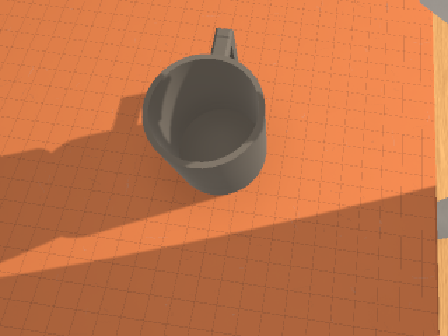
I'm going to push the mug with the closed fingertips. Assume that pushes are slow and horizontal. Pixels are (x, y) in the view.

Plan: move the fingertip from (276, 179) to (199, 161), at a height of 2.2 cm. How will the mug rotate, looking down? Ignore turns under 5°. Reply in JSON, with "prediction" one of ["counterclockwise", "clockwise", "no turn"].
{"prediction": "clockwise"}
